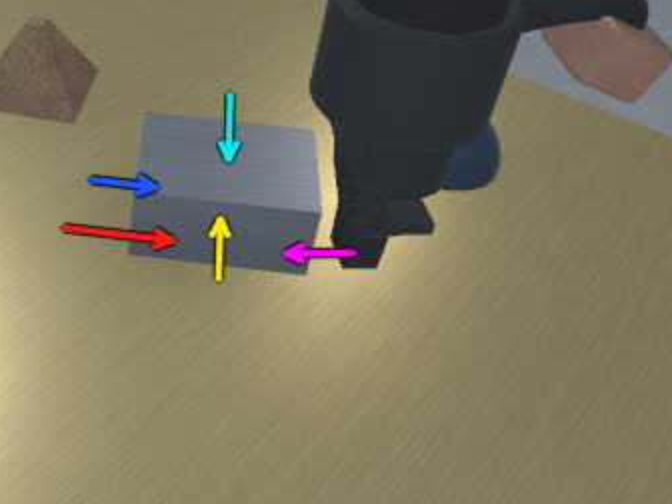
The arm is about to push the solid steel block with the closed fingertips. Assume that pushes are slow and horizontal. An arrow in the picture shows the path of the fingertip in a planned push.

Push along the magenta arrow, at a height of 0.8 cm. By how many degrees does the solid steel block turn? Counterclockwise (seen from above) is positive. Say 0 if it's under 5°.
-8
